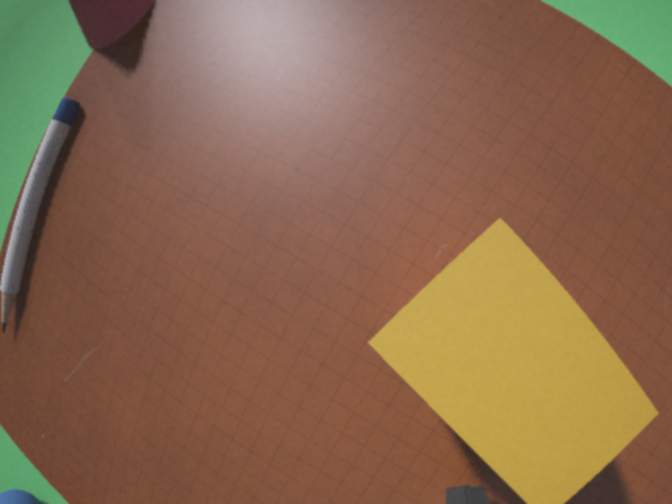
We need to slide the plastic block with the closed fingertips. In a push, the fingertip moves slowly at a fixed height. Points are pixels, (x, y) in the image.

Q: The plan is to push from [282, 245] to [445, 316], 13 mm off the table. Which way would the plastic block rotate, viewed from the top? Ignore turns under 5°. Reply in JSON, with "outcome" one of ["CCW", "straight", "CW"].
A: {"outcome": "straight"}
